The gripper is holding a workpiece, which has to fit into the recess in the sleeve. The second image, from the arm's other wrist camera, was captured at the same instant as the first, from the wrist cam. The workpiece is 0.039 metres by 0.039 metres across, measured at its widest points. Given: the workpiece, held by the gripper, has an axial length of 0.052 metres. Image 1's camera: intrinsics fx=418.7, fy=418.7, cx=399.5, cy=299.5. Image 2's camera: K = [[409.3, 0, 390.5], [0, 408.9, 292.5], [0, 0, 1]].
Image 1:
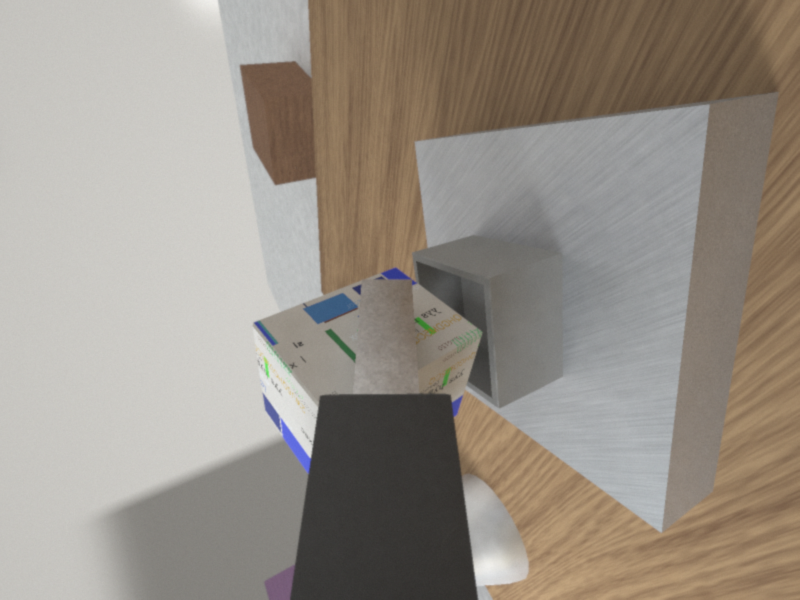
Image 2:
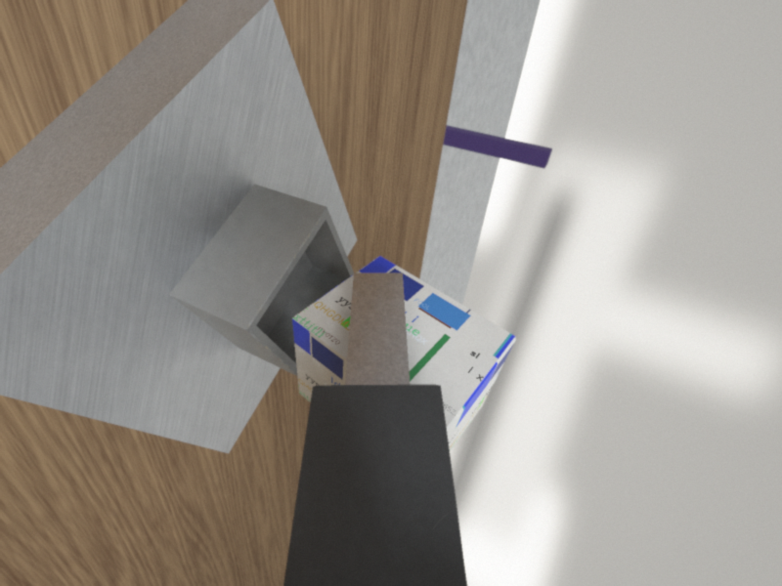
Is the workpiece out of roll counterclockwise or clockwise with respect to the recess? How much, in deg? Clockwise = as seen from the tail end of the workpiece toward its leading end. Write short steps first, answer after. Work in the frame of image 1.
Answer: Across its leading end, its midline runs from (392, 311) to (468, 375)
Matched to the recess, that would run from (393, 327) to (469, 357)
So it's rolled about 22° clockwise
Final answer: 22° clockwise
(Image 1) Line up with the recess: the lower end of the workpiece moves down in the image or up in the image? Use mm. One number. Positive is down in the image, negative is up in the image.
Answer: -2.2
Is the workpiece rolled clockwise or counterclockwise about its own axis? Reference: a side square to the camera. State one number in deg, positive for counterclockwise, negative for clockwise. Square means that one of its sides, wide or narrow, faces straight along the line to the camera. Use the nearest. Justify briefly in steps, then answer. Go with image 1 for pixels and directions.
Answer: Across its leading end, its midline runs from (392, 311) to (468, 375)
Square to the camera, that would run from (401, 293) to (455, 390)
So it's rolled about 34° counterclockwise
Final answer: +34
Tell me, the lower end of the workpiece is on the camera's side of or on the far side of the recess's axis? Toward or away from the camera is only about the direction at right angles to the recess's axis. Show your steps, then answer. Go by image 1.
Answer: Image 1: leading end at (428, 340), recess at (451, 325)
Image 2: leading end at (337, 324), recess at (312, 299)
Let g be the gap along the axis, d the offset away from image 1's camera, and s the offset downward in image 1
s ≈ 2.2 mm
In image 1 it looks 9.5 mm out along the axis: 0.88 g + 0.48 d = 9.5
In image 2 it looks 4.8 mm across the axis (down is positive): -0.98 d + 0.2 s = 4.8
Solving: g = 13.2 mm, d = -4.4 mm
Final answer: Camera's side
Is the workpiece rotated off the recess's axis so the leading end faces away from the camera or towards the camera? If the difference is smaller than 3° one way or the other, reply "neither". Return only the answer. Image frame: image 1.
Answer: Away
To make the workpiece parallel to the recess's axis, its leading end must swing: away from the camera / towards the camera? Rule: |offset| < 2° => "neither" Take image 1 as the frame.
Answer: Towards
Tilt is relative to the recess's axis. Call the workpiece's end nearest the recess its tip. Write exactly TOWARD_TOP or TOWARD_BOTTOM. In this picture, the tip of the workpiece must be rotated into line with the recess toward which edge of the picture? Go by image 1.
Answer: TOWARD_BOTTOM
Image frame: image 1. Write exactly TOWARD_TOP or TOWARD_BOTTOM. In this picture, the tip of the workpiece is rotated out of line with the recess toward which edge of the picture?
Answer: TOWARD_TOP
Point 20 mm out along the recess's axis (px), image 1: (404, 343)
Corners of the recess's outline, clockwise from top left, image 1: (415, 260), (483, 284), (492, 398), (428, 353)
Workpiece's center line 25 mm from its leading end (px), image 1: (370, 372)
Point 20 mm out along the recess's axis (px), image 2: (361, 318)
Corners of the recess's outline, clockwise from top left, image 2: (325, 219), (352, 280), (301, 368), (256, 325)
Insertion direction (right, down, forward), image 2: [-0.89, -0.33, 0.31]
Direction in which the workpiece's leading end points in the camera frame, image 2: [-0.78, -0.49, 0.38]
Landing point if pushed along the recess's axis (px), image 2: (305, 311)
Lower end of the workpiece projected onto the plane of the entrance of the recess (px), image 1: (459, 328)
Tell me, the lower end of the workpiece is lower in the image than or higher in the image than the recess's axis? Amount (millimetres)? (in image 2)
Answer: 4.8 mm lower
